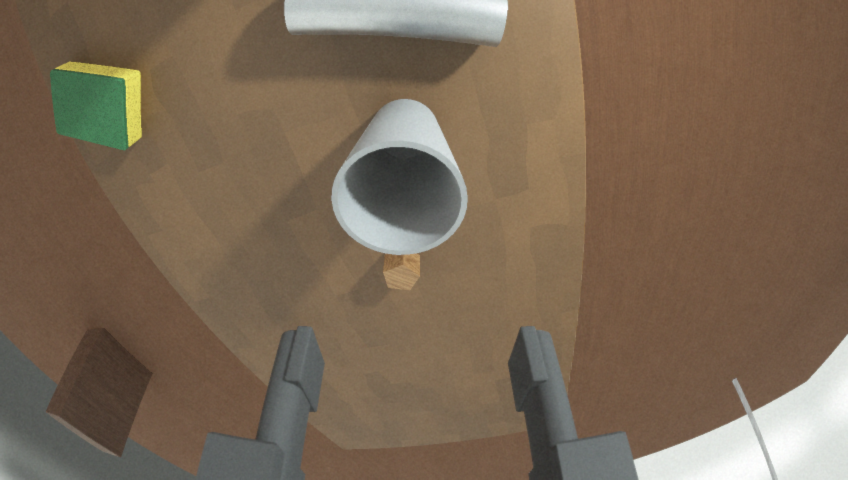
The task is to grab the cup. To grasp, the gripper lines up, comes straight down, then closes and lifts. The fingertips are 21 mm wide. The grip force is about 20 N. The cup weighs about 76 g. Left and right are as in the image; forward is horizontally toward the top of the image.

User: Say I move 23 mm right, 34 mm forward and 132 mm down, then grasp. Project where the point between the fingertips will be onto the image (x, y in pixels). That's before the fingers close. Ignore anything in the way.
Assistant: (455, 118)

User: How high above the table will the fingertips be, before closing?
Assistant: 78 mm

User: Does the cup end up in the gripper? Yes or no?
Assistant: No

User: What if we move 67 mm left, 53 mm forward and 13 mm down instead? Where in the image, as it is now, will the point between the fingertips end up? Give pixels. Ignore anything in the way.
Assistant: (202, 205)

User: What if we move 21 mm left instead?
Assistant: (356, 347)

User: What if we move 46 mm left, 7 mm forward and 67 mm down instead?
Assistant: (319, 220)

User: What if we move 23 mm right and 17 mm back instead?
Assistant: (475, 370)
